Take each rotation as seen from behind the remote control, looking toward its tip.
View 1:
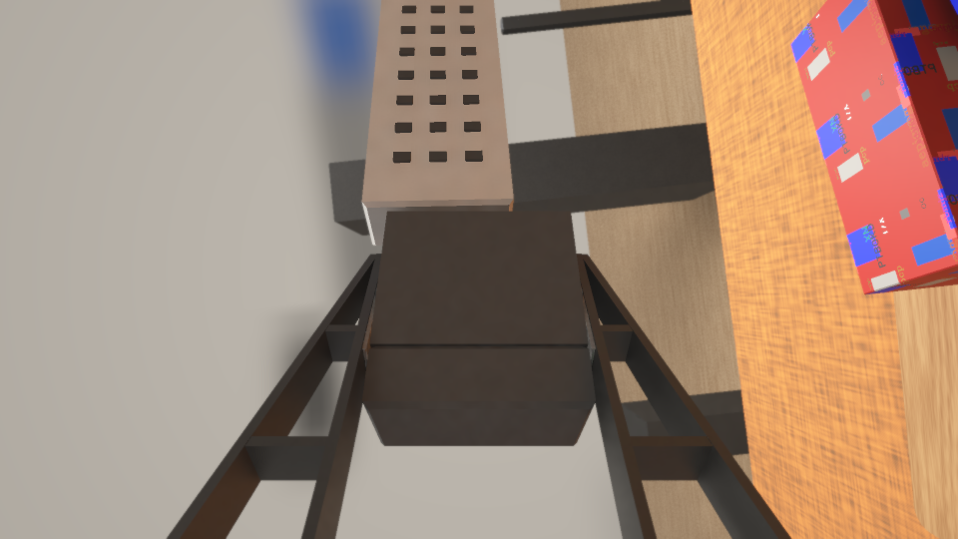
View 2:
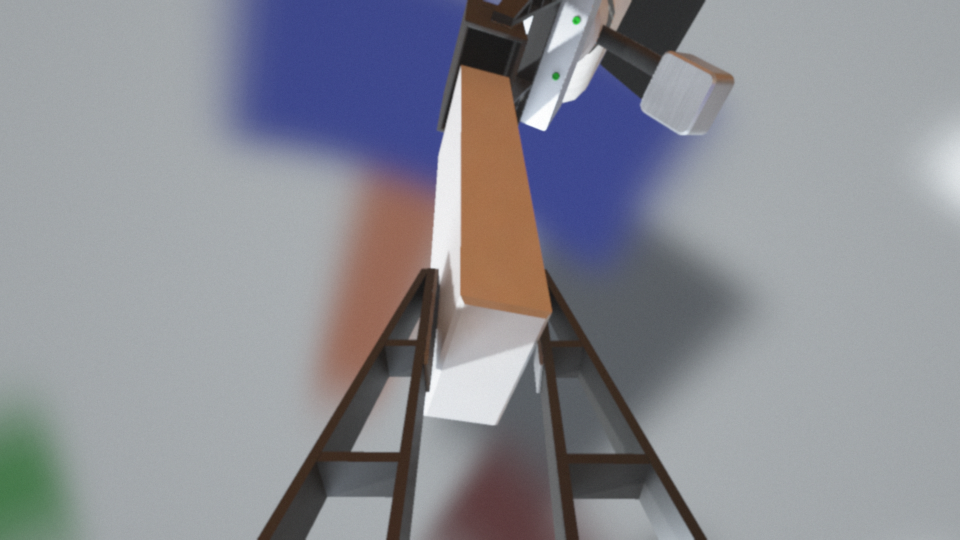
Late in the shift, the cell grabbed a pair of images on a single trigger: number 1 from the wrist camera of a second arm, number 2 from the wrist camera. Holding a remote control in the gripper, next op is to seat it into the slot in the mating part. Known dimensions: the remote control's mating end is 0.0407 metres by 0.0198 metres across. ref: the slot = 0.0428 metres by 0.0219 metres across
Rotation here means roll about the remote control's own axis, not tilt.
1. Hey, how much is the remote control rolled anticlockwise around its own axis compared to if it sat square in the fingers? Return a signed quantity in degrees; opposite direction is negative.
-15.2
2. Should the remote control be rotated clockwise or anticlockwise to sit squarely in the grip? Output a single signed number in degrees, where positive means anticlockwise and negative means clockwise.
15.2
